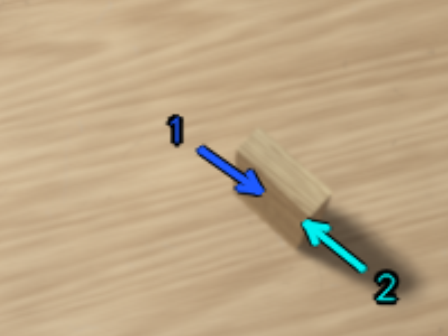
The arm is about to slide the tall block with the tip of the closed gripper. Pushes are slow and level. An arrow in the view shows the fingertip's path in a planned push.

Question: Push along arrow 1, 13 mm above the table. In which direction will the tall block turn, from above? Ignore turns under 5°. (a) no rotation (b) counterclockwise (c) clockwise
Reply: a

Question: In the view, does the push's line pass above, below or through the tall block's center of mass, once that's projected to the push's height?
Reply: Through it

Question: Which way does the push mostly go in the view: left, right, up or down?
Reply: right

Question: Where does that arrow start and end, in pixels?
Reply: From (201, 150) to (259, 190)
